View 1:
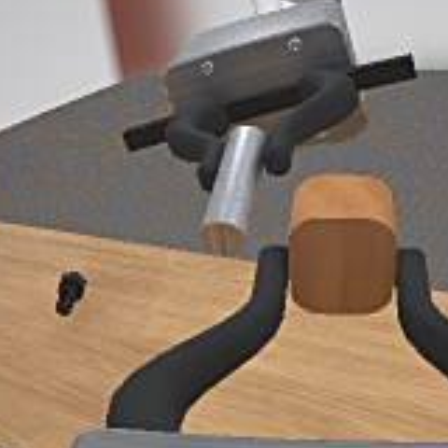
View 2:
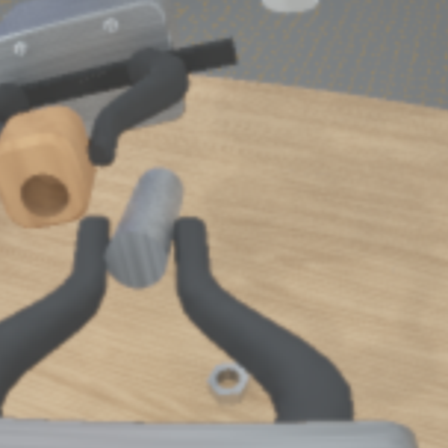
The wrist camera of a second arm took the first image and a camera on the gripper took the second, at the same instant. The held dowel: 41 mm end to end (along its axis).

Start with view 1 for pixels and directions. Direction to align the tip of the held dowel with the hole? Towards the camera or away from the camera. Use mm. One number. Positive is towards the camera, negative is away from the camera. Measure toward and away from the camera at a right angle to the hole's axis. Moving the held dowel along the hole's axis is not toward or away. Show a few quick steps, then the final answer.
View 1: leading end at (222, 239), hole at (338, 229)
View 2: leading end at (159, 191), hole at (44, 196)
Let g be the gap along the axis, d the offset away from view 1's camera, and s the offset to the right in view 1
s ≈ -28.4 mm
In view 1 it looks -3.1 mm out along the axis: 0.56 g - 0.82 d - 0.13 s = -3.1
In view 2 it looks -10.7 mm out along the axis: 0.52 g + 0.61 d + 0.6 s = -10.7
Solving: g = 1.4 mm, d = 9.2 mm
=> +9.2

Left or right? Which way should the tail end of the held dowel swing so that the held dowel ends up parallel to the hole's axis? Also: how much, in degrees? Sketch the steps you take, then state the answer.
Leading end at (222, 239)
30 mm back along its center line: (242, 165)
If it were straight, that would be at (239, 180)
The difference has a component of 1.5 px right
At about 3.42 px/mm, that's 1.5 / 3.42 = 0.4 mm
Its tail end leans asin(0.4 / 30) = 1° that way, so its leading end points left
=> left, 1°

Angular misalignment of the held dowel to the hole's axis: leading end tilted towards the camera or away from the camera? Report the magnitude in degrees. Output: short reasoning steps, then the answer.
Leading end at (222, 239)
30 mm back along its center line: (242, 165)
If it were straight, that would be at (239, 180)
The difference has a component of 17.1 px towards the camera
At about 2.96 px/mm, that's 17.1 / 2.96 = 5.8 mm
Its tail end leans asin(5.8 / 30) = 11° that way, so its leading end points away from the camera
=> away, 11°
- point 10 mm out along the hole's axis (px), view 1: (339, 207)
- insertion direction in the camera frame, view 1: [-0.08, 0.61, -0.79]
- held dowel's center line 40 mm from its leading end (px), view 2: (136, 258)
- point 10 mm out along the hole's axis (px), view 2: (37, 216)
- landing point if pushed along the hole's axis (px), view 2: (160, 188)
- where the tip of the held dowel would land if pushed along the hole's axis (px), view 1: (221, 242)

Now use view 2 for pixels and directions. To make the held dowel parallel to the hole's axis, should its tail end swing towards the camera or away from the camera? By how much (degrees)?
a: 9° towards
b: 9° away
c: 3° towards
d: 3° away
b
